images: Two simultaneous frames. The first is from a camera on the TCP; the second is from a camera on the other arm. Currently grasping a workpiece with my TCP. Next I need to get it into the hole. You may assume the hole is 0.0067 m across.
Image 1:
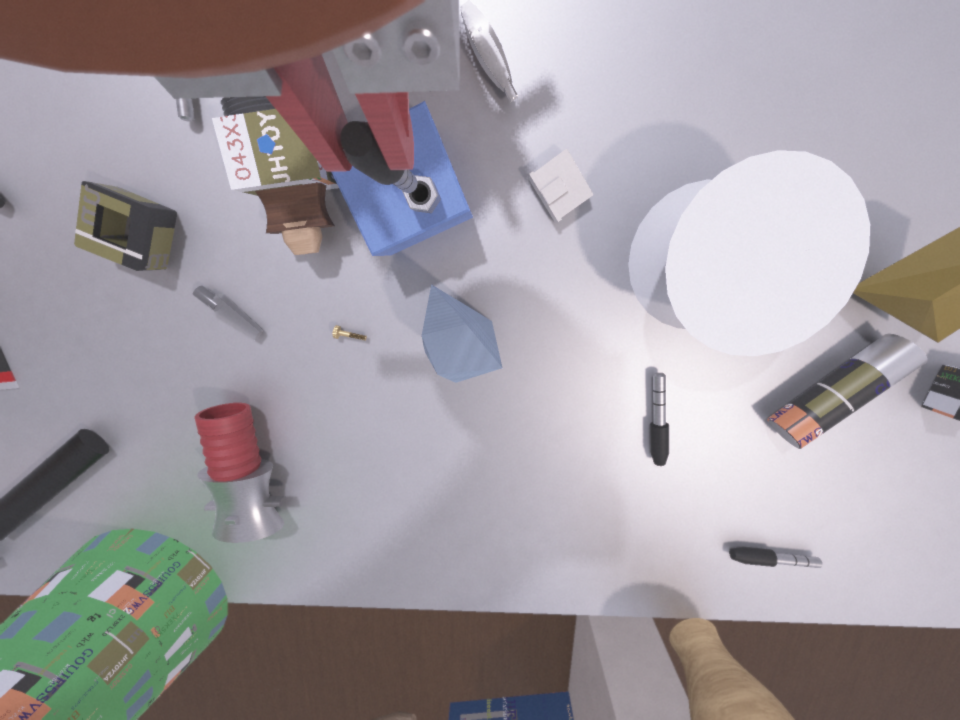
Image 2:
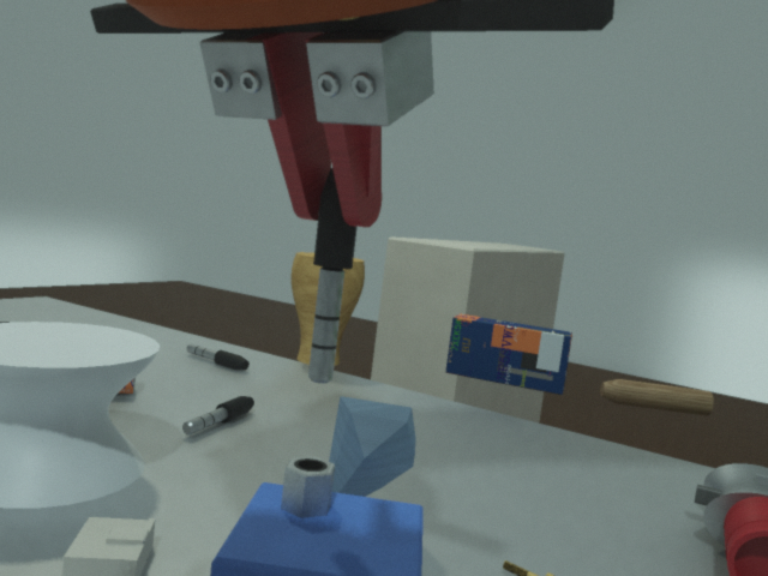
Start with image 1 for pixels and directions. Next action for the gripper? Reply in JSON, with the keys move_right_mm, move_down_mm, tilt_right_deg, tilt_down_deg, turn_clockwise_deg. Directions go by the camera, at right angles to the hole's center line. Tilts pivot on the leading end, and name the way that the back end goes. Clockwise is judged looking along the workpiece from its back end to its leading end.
{"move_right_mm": 0.0, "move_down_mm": 0.1, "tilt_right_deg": 0, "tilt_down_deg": 0, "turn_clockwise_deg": 0}
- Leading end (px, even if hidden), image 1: (408, 183)
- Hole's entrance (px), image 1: (419, 192)
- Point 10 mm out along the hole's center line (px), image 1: (415, 189)
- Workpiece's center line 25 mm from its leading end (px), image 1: (390, 168)
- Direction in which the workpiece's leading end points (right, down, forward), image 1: [0.02, -0.28, 0.96]
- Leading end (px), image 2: (320, 381)
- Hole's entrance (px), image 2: (310, 465)
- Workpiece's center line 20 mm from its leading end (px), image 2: (328, 305)
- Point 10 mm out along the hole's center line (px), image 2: (314, 428)
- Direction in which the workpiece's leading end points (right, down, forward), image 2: [-0.12, 0.99, 0.11]
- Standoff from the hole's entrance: 22.8 mm
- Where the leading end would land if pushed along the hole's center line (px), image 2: (310, 465)
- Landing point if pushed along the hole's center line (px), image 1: (419, 192)

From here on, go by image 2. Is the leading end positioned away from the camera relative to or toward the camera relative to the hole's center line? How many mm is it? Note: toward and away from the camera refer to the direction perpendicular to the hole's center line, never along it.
0.1 mm toward
